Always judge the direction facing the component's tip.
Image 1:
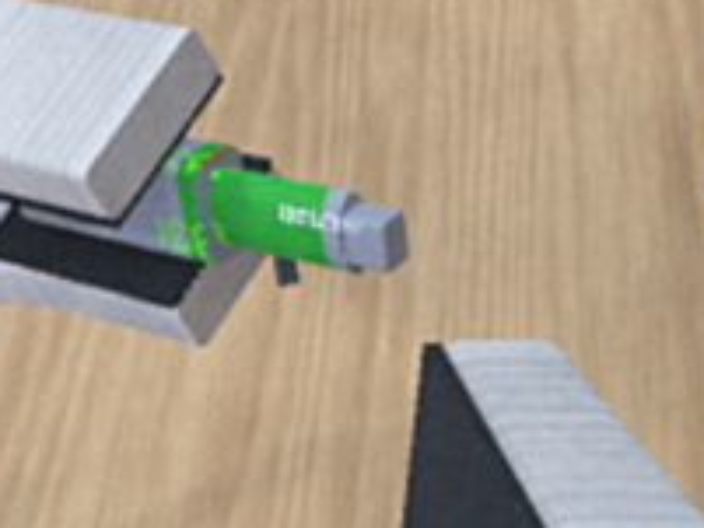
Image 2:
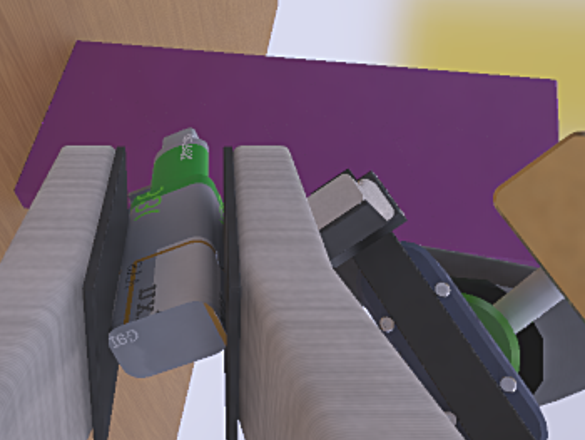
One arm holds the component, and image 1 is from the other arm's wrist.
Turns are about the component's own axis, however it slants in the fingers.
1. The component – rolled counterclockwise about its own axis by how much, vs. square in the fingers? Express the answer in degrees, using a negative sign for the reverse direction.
-23
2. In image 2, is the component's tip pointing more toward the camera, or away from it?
Away
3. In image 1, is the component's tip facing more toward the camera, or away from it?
Toward
